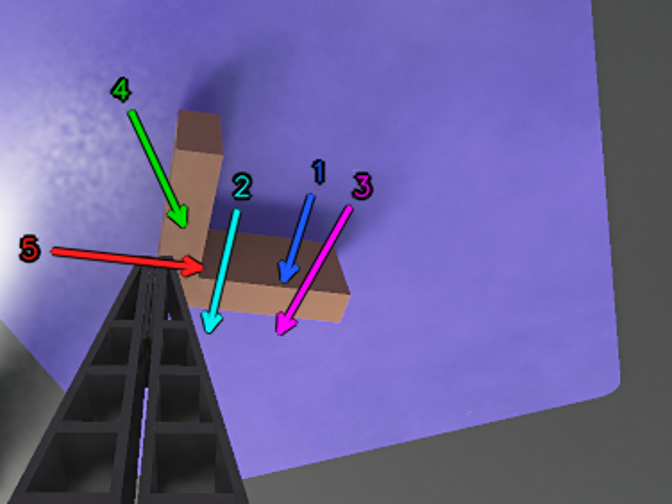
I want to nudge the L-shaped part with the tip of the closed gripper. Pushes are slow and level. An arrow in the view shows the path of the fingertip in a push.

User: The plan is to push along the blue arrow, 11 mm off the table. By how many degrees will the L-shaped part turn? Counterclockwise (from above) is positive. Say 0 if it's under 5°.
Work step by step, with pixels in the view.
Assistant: The push goes from (310, 196) to (284, 279).
In the view, it goes mostly down.
The center of mass is at (223, 240). Projected to the push's height, it's at (223, 232).
The push's line passes right of the center of mass.
Pushing down, right of the center of mass, turns it clockwise.
Answer: -25
